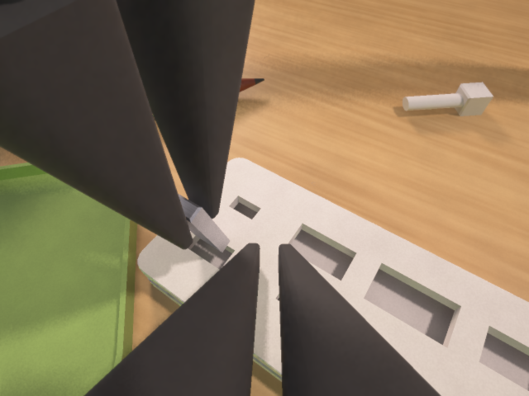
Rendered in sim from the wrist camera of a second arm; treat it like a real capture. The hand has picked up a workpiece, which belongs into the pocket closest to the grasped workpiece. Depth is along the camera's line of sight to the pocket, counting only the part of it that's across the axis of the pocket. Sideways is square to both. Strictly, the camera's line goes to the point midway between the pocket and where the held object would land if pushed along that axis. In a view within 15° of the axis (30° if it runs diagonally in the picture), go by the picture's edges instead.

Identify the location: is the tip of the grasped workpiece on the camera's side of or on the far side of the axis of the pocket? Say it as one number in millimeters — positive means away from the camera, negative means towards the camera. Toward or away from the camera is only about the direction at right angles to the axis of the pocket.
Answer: 2
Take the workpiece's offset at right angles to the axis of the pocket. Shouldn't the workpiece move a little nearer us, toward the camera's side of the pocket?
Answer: Yes
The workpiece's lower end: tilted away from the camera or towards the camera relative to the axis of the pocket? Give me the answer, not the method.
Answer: Away
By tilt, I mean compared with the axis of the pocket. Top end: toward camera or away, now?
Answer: toward
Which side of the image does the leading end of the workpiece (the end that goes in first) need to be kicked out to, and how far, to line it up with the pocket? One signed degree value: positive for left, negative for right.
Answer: 11°
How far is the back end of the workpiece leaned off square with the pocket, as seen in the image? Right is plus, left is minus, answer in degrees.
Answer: -11°
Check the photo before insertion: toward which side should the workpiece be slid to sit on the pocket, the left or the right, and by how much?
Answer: The left, 3 mm
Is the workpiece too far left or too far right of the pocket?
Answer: right
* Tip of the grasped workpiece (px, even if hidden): (213, 238)
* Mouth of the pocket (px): (210, 248)
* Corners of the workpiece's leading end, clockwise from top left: (204, 227), (228, 242), (222, 250), (199, 235)
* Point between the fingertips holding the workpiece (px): (193, 225)
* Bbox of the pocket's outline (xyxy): [185, 229, 235, 269]
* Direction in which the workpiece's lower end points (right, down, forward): [0.14, 0.40, 0.91]
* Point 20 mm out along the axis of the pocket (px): (202, 226)
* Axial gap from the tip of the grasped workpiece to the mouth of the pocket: 4 mm
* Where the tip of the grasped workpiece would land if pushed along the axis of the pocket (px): (214, 242)
